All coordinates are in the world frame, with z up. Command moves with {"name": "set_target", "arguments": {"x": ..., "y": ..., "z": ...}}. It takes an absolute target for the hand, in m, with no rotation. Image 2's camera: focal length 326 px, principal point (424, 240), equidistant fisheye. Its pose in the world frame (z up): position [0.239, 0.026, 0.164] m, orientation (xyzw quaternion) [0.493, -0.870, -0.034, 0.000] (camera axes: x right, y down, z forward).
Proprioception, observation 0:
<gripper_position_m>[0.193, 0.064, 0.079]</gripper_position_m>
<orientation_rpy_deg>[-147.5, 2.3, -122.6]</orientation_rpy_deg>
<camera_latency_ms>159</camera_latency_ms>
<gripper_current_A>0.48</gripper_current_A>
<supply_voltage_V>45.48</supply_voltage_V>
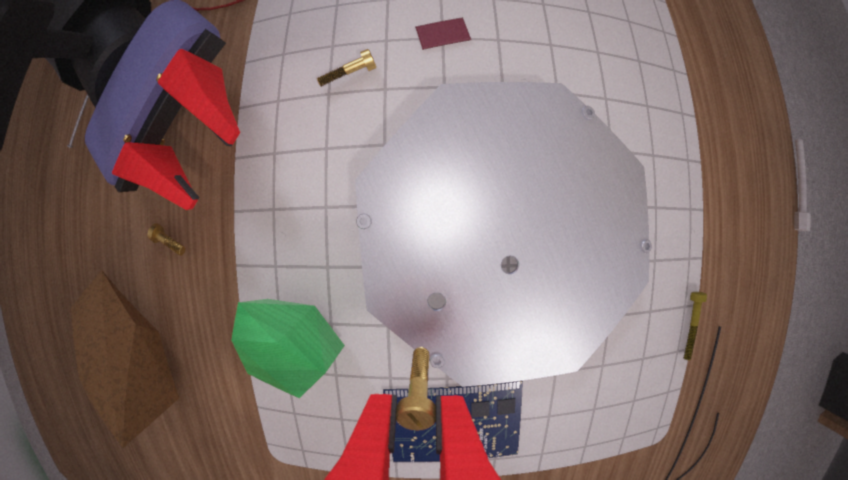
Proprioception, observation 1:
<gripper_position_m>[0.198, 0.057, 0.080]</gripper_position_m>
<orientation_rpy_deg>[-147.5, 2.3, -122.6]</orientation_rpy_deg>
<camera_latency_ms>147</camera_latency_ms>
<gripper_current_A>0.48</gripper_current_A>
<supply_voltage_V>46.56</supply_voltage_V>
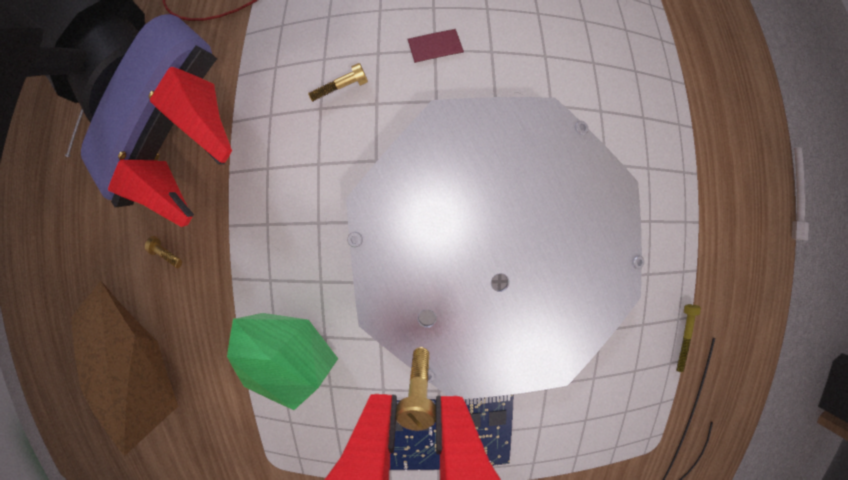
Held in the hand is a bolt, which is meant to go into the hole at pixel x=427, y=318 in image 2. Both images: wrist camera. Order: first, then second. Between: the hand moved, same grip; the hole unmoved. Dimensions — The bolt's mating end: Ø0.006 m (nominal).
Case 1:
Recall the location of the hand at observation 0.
[0.193, 0.064, 0.079]

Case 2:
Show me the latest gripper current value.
0.48 A

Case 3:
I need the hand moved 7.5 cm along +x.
{"name": "set_target", "arguments": {"x": 0.273, "y": 0.057, "z": 0.080}}
